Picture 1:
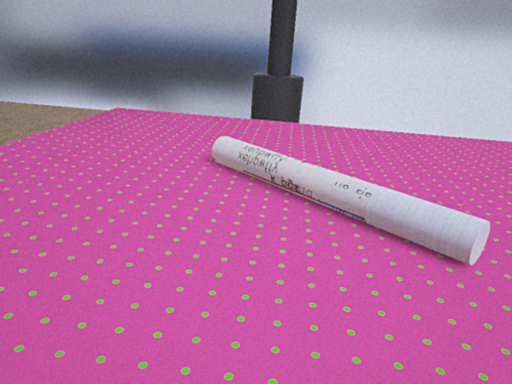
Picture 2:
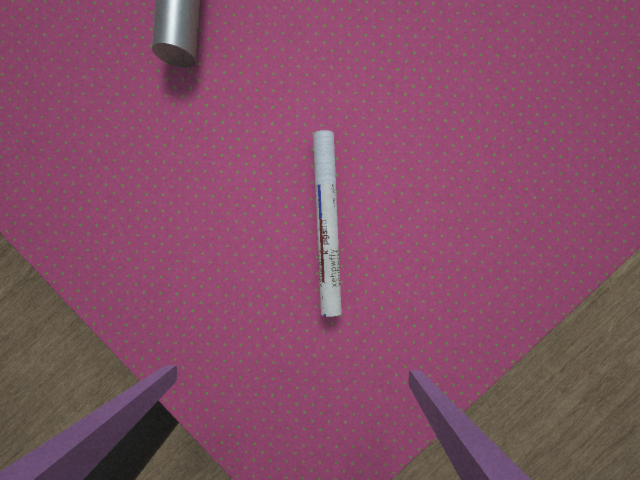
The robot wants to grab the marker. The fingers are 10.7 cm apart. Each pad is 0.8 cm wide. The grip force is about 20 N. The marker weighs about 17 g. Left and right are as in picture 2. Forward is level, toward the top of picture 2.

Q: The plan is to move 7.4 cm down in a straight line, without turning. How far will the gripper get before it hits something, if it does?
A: All the way
